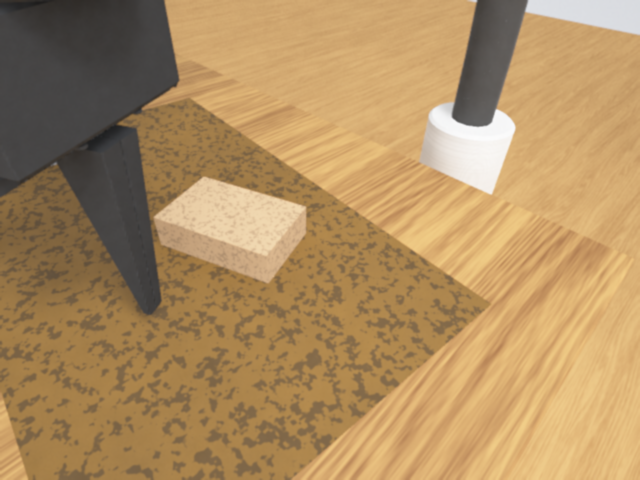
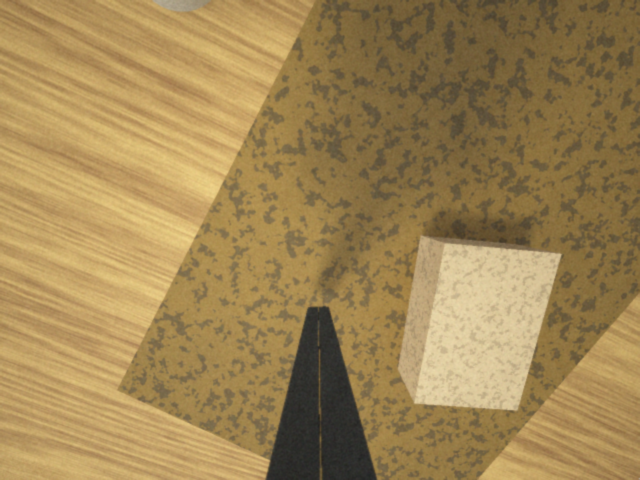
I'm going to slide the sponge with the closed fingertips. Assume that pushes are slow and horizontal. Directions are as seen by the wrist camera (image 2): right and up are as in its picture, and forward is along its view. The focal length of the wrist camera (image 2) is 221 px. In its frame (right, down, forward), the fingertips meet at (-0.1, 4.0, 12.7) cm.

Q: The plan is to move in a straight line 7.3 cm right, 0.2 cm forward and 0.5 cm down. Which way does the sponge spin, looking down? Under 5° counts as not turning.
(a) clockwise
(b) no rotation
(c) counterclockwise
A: b

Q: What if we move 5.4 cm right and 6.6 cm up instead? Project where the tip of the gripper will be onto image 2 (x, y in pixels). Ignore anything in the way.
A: (411, 194)

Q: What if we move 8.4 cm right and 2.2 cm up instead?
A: (463, 272)

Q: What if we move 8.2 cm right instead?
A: (460, 309)

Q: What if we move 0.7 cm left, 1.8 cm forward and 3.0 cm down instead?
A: (308, 346)

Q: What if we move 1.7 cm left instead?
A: (288, 309)

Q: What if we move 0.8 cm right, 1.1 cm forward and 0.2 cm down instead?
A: (331, 307)
